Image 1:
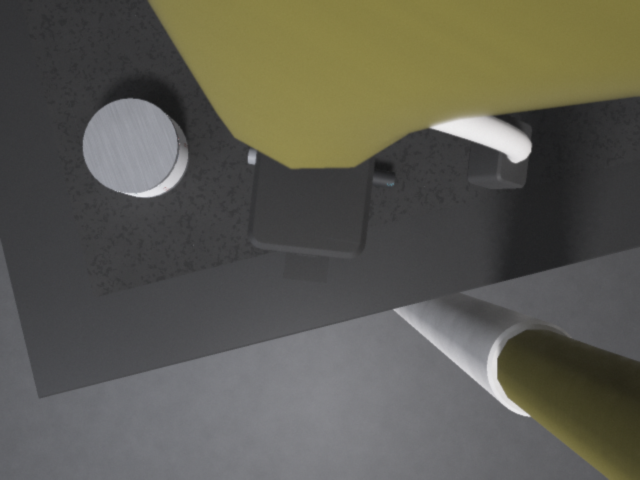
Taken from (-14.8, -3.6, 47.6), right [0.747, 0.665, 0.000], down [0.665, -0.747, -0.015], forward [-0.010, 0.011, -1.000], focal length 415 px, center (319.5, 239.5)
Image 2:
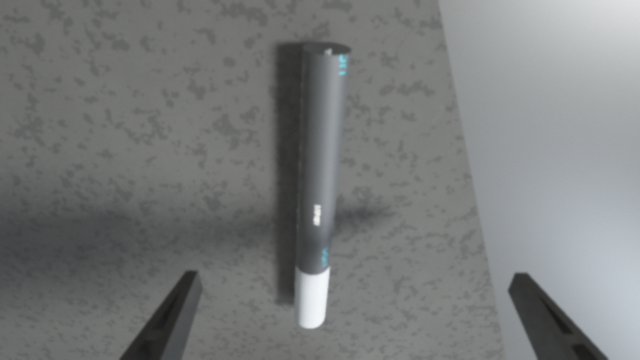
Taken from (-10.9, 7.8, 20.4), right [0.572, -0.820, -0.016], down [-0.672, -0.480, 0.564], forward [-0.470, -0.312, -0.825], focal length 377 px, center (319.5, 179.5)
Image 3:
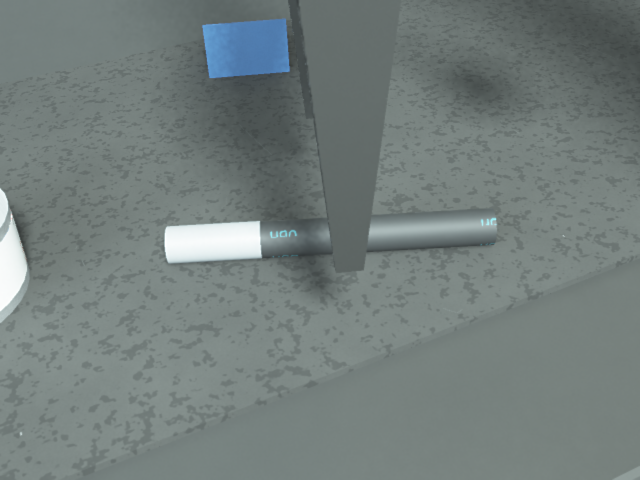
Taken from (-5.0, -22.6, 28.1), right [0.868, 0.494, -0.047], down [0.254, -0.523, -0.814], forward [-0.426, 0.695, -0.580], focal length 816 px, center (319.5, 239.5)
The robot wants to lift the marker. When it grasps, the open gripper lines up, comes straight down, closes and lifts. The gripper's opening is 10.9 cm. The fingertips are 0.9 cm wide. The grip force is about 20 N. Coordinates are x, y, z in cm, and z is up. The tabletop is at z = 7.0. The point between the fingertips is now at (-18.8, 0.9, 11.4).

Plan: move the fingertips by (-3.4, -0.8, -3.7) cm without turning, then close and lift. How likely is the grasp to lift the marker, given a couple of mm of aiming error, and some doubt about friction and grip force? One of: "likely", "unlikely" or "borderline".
likely

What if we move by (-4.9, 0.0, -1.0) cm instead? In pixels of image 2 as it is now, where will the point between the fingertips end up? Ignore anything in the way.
(283, 324)

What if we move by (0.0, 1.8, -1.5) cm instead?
(314, 228)
